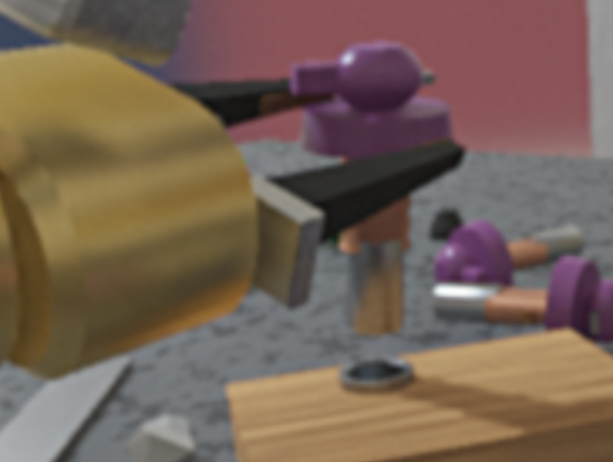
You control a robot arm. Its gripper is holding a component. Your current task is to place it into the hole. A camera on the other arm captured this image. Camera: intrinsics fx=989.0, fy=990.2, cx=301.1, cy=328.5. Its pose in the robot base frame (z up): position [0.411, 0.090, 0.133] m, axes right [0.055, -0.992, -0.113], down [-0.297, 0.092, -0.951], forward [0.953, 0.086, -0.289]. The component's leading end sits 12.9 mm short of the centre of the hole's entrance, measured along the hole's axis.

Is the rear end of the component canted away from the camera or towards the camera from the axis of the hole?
towards
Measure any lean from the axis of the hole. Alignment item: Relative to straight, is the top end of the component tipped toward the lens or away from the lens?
The top end is tipped 5° toward the lens.
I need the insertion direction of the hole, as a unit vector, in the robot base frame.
[0.00, 0.00, -1.00]
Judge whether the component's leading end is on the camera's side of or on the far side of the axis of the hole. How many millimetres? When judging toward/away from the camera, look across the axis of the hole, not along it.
Hard to tell from this view: somewhere between 6 mm to the camera's side and 7 mm to the far side. I'd look again from closer, or from another side.
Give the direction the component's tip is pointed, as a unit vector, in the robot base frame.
[0.08, 0.09, -0.99]
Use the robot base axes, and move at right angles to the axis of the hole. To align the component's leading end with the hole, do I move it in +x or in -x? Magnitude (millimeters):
Unclear from this view: somewhere between 8 mm -x and 4 mm +x. I'd look again from closer, or from another side.
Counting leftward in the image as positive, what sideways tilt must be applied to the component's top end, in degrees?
5°
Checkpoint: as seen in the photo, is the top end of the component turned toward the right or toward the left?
right
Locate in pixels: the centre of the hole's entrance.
(375,370)
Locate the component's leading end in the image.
(375,325)
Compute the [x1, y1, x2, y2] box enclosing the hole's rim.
[345, 360, 405, 380]
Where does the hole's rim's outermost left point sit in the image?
(345,372)
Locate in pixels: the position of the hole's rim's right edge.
(405,367)
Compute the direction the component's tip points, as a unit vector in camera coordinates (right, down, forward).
[0.02, 0.93, 0.37]
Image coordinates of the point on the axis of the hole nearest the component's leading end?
(371,327)
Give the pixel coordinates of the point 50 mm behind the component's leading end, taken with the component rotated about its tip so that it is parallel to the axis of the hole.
(358,146)
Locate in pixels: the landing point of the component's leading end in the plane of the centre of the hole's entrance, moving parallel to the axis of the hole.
(379,368)
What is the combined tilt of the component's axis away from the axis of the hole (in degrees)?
7°
